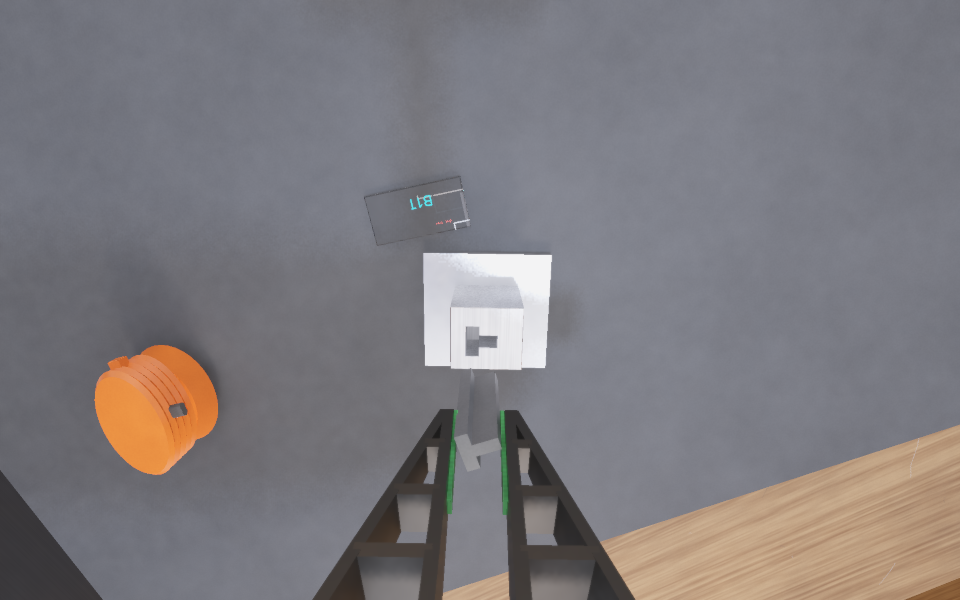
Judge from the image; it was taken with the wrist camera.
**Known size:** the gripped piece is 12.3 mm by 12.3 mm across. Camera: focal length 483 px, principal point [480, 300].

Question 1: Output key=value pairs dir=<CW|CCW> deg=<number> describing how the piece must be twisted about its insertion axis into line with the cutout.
dir=CW deg=20

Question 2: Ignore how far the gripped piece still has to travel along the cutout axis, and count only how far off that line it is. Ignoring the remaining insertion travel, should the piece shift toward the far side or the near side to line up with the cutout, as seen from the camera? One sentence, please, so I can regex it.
It should shift toward the near side.

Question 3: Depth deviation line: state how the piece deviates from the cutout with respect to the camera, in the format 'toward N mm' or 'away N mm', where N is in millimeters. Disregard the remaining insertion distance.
away 4.7 mm

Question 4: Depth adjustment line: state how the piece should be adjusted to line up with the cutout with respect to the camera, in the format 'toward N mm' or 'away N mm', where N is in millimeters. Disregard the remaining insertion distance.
toward 4.7 mm
